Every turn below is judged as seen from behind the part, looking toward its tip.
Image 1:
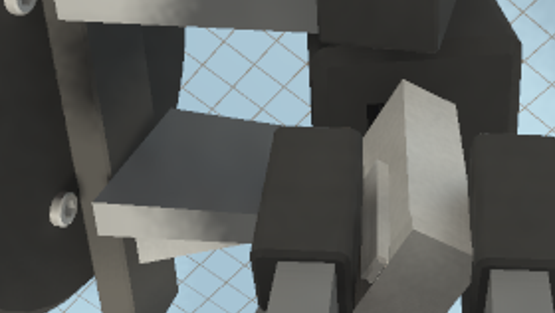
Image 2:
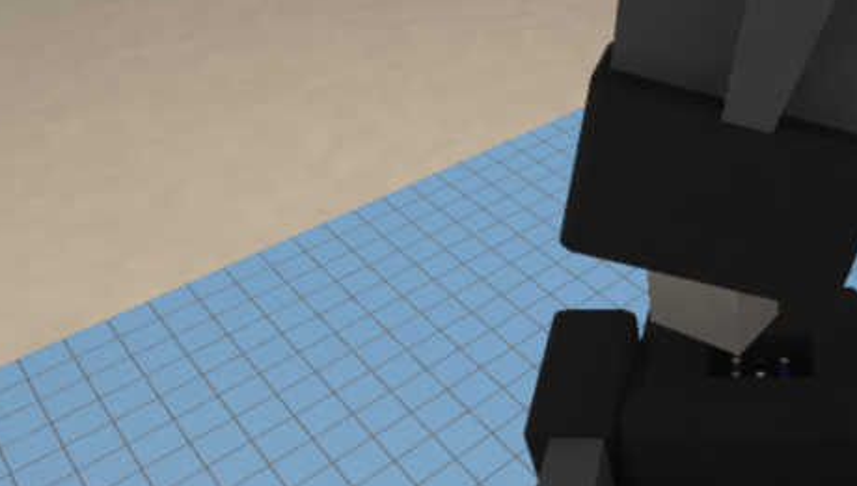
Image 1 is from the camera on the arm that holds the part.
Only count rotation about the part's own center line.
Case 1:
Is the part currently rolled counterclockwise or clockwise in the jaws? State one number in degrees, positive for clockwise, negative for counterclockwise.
29
